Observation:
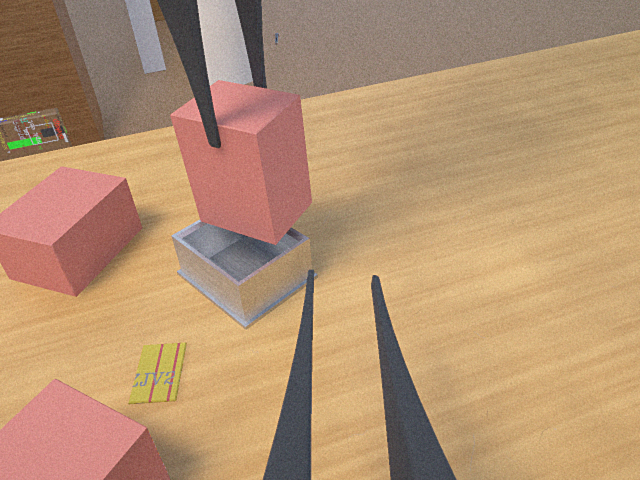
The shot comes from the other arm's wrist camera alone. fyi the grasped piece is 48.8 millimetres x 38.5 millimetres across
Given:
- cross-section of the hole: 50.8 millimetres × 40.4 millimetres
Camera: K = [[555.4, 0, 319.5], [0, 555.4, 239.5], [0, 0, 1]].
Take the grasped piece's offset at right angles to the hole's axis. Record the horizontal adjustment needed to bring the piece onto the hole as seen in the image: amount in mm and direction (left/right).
11.6 mm left

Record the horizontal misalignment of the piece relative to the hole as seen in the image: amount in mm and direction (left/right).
11.6 mm right

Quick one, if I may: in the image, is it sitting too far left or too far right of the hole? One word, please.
right

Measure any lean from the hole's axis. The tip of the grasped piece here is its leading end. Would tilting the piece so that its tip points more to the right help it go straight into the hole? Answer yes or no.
no

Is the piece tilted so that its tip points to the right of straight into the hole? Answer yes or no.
yes

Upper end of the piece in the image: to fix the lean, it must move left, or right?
right

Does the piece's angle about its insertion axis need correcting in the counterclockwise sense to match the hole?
No.

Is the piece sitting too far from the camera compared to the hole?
Yes
